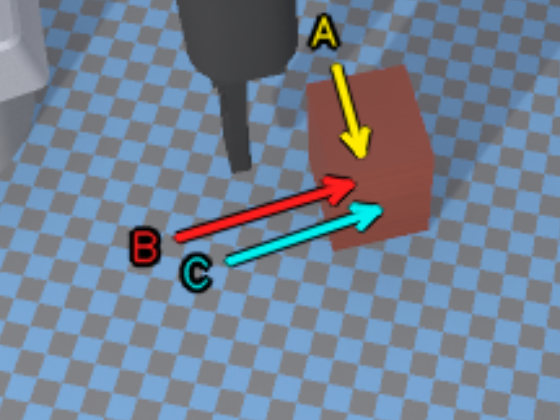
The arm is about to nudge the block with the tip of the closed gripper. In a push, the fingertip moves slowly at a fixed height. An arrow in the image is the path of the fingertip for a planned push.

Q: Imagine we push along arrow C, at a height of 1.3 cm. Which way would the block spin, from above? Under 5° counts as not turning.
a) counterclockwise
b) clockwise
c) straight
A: a
